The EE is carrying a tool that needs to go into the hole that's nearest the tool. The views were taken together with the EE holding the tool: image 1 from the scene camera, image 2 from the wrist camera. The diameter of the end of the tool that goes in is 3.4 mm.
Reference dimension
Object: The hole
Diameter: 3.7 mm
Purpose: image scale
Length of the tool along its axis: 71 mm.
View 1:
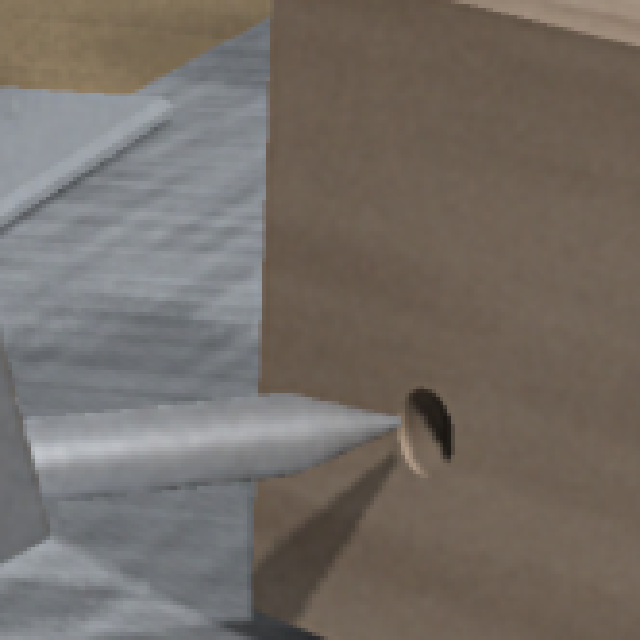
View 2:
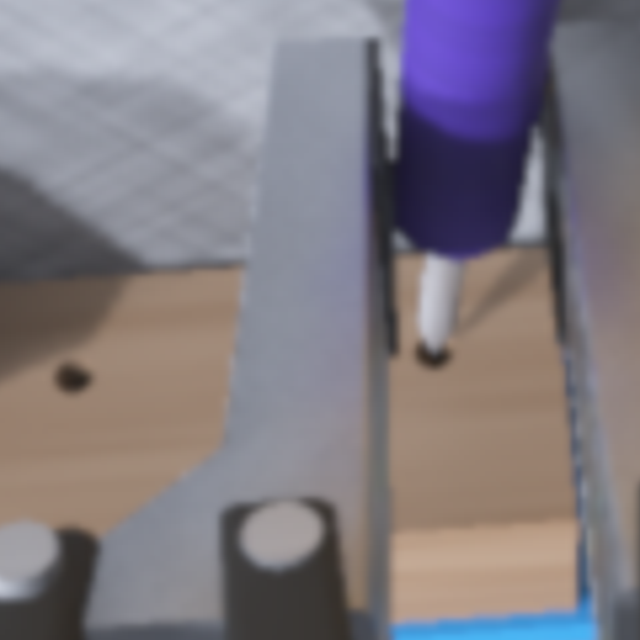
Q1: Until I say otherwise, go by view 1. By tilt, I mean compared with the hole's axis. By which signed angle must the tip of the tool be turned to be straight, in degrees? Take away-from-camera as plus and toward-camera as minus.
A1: +6°

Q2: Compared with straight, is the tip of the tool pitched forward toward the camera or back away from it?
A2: The tip is pitched forward toward the camera.

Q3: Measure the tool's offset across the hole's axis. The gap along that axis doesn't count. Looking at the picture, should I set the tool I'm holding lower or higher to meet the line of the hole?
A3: lower

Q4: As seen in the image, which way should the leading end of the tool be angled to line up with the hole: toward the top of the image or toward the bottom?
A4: top

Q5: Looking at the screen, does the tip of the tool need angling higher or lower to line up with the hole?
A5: Higher

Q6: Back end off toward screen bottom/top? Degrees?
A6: Toward screen top, 2°
